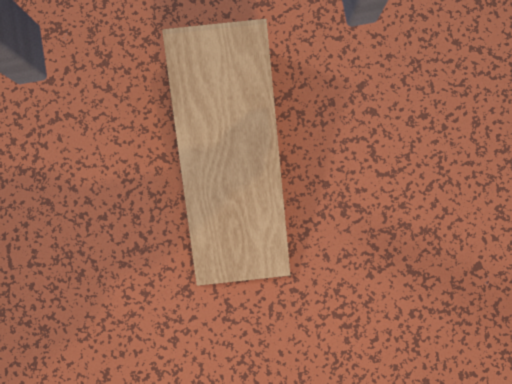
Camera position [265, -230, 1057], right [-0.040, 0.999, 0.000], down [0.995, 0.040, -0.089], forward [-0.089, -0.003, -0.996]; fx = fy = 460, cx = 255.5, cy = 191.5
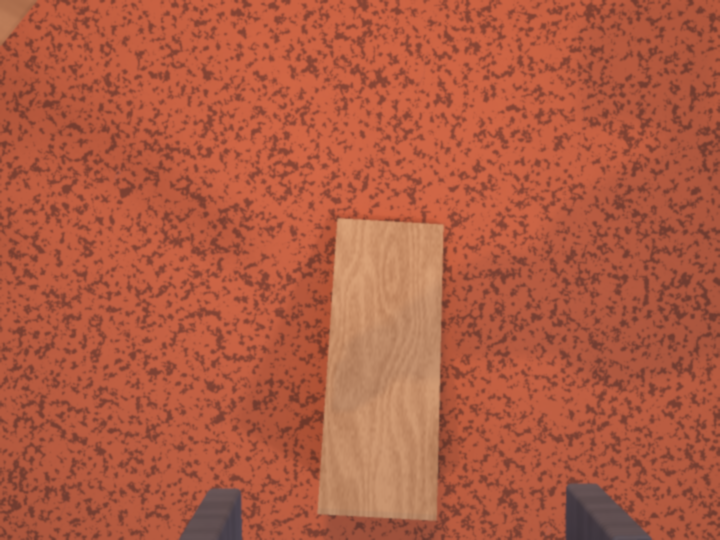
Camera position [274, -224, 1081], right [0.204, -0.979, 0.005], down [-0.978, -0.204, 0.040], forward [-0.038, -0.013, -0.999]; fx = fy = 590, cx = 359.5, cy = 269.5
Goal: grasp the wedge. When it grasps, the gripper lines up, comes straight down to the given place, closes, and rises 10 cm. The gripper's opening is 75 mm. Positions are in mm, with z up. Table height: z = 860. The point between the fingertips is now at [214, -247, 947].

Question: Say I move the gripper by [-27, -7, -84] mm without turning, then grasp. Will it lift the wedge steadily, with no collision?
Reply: Yes.

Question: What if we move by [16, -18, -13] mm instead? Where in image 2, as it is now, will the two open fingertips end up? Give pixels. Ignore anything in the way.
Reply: [334, 446] and [629, 442]
